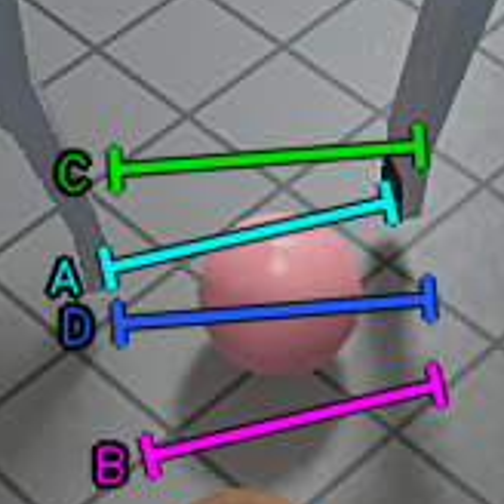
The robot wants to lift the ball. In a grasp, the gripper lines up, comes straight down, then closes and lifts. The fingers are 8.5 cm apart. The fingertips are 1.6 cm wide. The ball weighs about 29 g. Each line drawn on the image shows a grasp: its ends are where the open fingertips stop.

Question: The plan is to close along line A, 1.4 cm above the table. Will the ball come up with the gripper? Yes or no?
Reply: No
